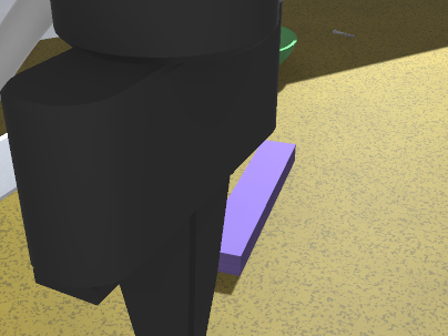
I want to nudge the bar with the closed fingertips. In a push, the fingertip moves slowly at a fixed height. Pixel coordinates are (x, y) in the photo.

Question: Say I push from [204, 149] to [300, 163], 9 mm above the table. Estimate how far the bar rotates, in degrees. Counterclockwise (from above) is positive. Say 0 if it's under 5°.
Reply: -25
